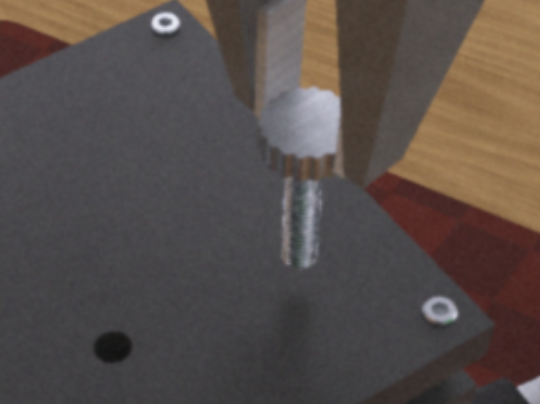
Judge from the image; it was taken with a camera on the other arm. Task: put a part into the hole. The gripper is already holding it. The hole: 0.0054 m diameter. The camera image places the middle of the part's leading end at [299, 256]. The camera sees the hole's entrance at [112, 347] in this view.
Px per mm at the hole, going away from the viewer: 5.9
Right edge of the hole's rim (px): [132, 346]
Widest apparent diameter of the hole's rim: 39 px
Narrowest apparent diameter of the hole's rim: 32 px
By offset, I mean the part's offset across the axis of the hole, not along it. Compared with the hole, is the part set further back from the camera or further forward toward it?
Further back
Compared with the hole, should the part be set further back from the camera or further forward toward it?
Further forward
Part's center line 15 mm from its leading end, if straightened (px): [304, 183]
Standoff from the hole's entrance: 6 mm
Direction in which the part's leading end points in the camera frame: [0.05, 0.55, 0.83]
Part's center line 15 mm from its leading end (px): [303, 183]
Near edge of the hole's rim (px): [112, 363]
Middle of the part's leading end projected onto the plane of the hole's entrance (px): [297, 281]
